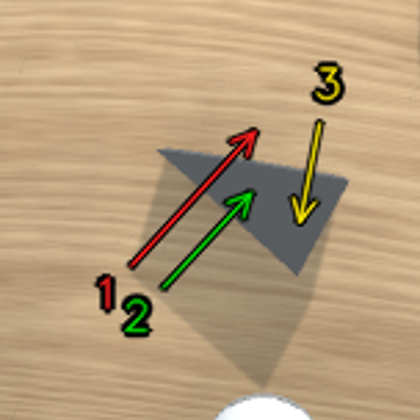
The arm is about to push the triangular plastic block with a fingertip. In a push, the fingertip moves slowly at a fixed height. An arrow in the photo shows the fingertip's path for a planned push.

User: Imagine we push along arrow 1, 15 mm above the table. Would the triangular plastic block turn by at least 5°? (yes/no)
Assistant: yes
